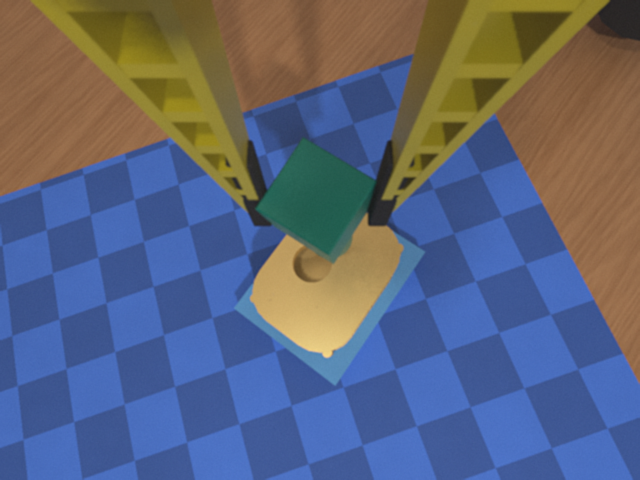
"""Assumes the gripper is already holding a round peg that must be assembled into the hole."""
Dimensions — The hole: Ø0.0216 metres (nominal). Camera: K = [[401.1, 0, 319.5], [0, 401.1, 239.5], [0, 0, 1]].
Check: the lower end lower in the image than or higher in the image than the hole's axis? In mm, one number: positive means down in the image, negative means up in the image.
-5.2
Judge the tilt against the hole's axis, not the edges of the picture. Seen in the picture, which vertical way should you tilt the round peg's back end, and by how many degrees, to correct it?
Up, 7.3°
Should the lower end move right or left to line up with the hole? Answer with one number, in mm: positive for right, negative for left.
-11.9
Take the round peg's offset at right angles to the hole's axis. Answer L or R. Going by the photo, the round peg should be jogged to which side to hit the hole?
L
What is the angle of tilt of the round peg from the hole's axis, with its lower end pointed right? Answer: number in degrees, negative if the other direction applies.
-0.4
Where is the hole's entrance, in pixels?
(312, 263)
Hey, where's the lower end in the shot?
(330, 237)
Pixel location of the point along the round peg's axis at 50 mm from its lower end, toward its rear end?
(322, 215)
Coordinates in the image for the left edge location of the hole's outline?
(292, 263)
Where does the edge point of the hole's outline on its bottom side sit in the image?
(312, 282)
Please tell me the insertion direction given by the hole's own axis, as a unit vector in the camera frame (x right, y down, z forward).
[0.09, 0.26, 0.96]
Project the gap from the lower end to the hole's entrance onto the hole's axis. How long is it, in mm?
Can't tell exactly from nearly end-on: about 13 to 35 mm. A side view would help.
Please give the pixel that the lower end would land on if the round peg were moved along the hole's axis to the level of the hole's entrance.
(333, 253)
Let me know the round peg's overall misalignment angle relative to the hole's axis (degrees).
7.3°
